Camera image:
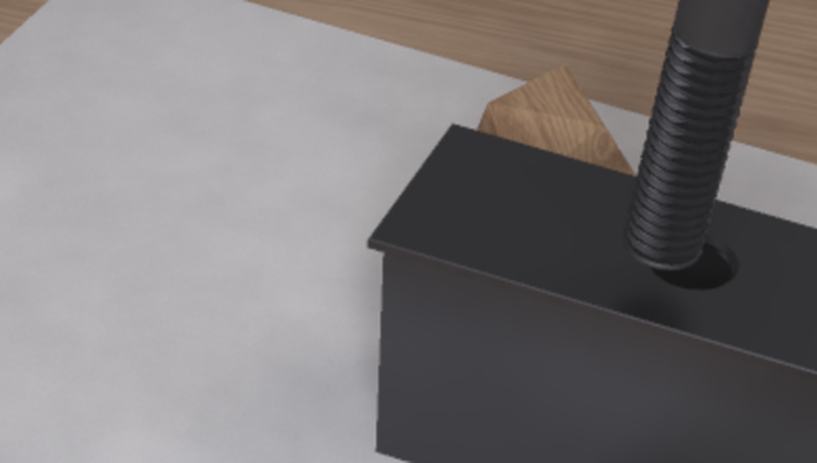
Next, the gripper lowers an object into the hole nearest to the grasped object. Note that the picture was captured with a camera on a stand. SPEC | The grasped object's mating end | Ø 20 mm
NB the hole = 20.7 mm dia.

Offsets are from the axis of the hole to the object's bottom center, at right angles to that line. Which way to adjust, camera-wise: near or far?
Far.
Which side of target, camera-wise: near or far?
Near.
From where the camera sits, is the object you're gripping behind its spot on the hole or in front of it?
In front
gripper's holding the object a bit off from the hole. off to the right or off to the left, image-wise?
to the left
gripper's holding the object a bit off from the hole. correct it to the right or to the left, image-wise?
to the right
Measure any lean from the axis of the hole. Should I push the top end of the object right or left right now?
Left
